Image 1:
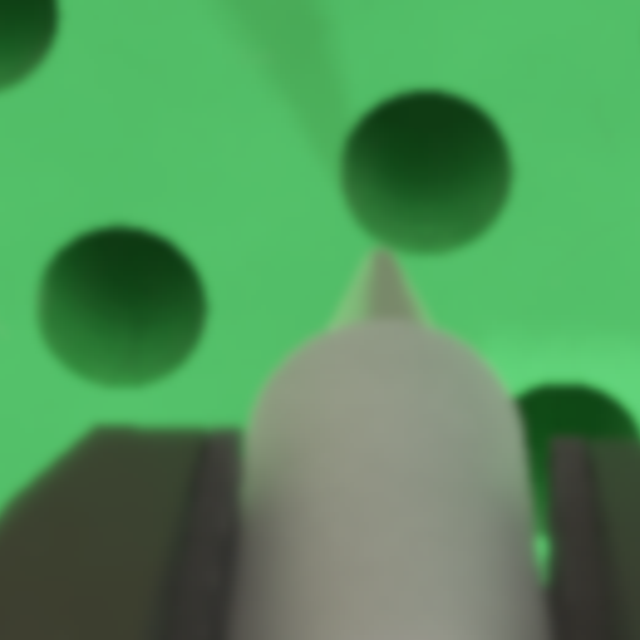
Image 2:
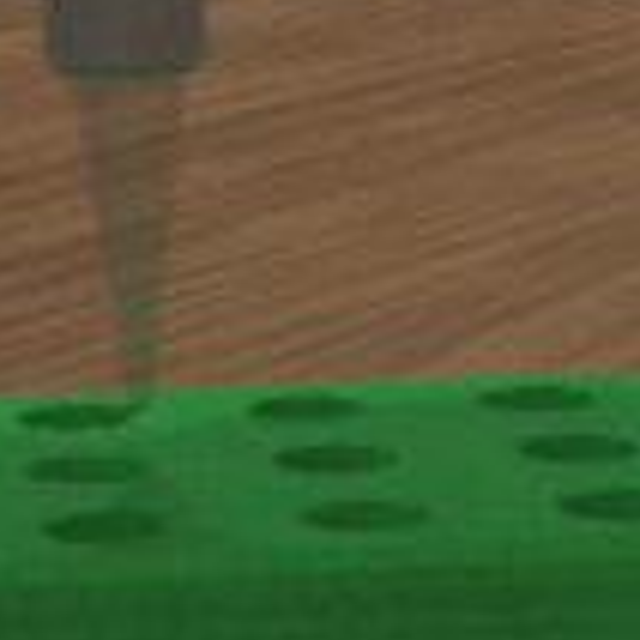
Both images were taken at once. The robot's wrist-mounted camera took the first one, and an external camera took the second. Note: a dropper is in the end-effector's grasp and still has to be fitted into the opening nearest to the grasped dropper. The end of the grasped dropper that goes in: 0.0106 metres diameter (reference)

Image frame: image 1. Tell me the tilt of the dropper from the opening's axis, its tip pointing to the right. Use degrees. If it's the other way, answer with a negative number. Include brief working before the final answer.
Tip at (380,264)
50 mm back along its center line: (388,613)
If it were straight, that would be at (371,611)
The difference has a component of 16.7 px to the right
At about 22.17 px/mm, that's 16.7 / 22.17 = 0.8 mm
Its rear end leans asin(0.8 / 50) = 1° that way, so its tip points to the left
Answer: -1

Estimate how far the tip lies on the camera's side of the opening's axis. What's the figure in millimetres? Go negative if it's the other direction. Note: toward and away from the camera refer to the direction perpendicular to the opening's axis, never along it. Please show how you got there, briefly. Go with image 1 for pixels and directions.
Image 1: tip at (380,264), opening at (426,173)
Image 2: tip at (138,406), opening at (90,469)
Let g be the gap along the axis, d the offset away from image 1's camera, and s the offset to the right in image 1
s ≈ -2.9 mm
In image 1 it looks 5.6 mm out along the axis: 0.28 g + 0.96 d + 0.03 s = 5.6
In image 2 it looks 5.2 mm out along the axis: 0.98 g + 0.2 d + 0.08 s = 5.2
Solving: g = 4.6 mm, d = 4.6 mm
Answer: -4.6
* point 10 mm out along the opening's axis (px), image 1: (427,220)
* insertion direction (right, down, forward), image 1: [-0.02, -0.22, 0.97]
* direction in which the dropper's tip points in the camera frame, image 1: [-0.03, -0.23, 0.97]
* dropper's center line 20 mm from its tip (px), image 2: (130,177)
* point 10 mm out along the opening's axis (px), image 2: (87,353)
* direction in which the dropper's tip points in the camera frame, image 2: [0.04, 1.00, 0.00]
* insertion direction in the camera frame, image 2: [0.02, 1.00, 0.00]
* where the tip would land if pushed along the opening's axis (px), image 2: (139,459)
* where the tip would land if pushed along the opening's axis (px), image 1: (381,242)

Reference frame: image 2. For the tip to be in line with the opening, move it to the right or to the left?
left

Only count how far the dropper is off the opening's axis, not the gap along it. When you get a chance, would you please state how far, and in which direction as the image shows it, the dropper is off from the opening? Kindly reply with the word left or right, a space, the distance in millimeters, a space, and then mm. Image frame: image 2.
right 4.3 mm
